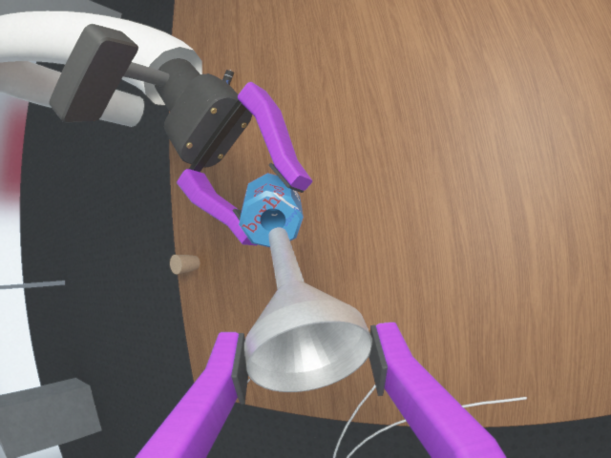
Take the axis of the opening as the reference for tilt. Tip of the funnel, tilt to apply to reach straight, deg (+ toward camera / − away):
-8°
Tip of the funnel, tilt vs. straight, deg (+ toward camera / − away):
8°
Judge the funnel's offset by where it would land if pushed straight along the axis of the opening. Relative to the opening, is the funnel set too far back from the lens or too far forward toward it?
Too far back from the lens, 2.9 mm.
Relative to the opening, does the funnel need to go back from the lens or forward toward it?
Forward toward the lens, 2.9 mm.
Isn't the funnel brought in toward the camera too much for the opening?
No
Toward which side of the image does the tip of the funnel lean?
Left
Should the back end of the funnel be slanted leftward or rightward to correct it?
It should be slanted leftward.
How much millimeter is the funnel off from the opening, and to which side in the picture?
3.0 mm to the right
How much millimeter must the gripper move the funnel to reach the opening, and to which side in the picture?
3.0 mm to the left
